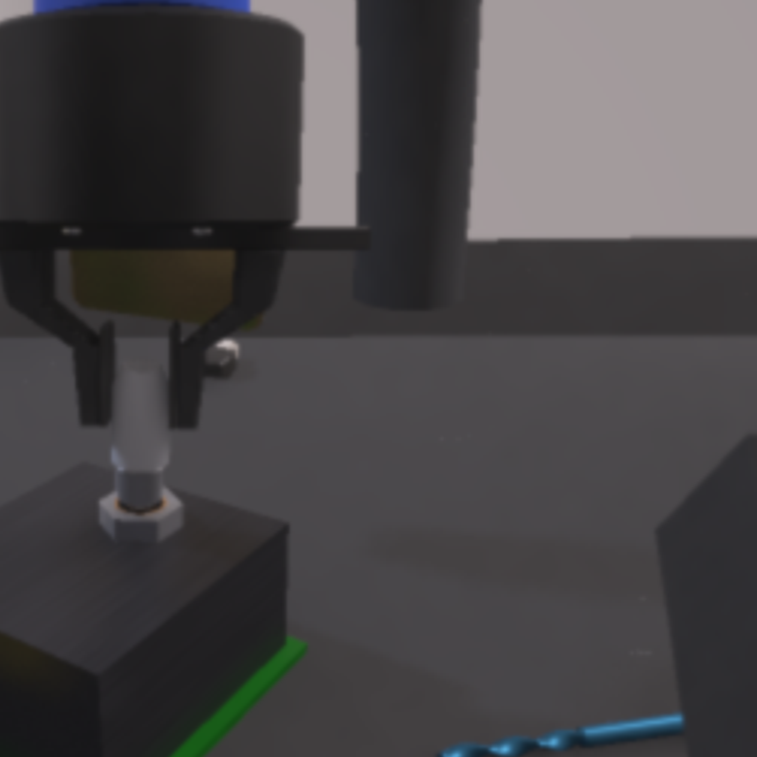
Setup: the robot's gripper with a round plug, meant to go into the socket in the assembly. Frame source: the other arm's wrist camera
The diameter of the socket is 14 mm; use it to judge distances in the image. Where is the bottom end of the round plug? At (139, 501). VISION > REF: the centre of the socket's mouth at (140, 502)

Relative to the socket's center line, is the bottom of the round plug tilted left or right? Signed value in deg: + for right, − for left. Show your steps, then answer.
Bottom at (139, 501)
30 mm back along its center line: (141, 407)
If it were straight, that would be at (136, 405)
The difference has a component of 4.6 px right
At about 3.56 px/mm, that's 4.6 / 3.56 = 1.3 mm
Its top leans asin(1.3 / 30) = 2° that way, so its bottom points left
=> -2

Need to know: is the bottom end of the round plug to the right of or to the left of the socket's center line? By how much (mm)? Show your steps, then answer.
Bottom at (139, 501), socket at (140, 502)
Gap along the axis ≈ 2.5 mm
Pushed straight in, it lands at (139, 508)
Its miss has a component of 0.9 px left
Scale that way ≈ 3.39 px/mm
Offset = 0.9 / 3.39 = 0.3 mm
=> left, 0.3 mm

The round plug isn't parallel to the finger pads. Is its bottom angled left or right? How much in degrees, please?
left, 2 degrees

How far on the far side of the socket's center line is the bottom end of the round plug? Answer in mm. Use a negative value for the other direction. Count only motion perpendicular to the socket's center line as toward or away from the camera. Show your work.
Bottom at (139, 501), socket at (140, 502)
Gap along the axis ≈ 2.5 mm
Pushed straight in, it lands at (139, 508)
Its miss has a component of 6.0 px to the near side
Scale that way ≈ 1.55 px/mm
Offset = 6.0 / 1.55 = 3.9 mm
=> -3.9

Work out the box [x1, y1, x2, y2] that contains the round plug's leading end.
[123, 493, 155, 509]

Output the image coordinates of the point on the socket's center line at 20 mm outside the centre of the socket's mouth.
(138, 440)

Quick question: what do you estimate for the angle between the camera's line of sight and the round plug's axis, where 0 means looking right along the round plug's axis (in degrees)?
61 degrees

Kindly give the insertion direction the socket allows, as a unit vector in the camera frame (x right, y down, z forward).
[0.03, 0.93, 0.36]

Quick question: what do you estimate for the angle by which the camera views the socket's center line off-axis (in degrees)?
63 degrees
